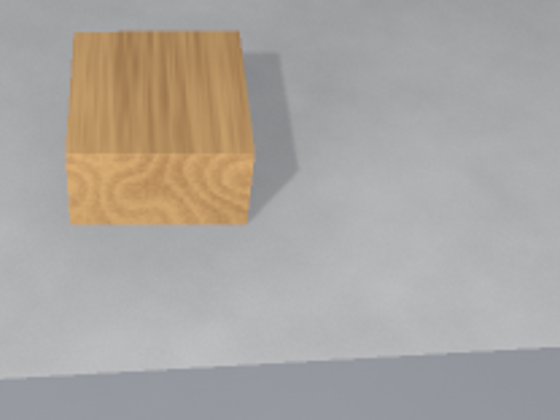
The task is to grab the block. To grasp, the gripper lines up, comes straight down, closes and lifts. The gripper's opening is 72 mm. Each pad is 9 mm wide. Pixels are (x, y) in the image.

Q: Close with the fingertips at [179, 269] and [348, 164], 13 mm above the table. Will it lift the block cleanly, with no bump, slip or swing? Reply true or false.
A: false
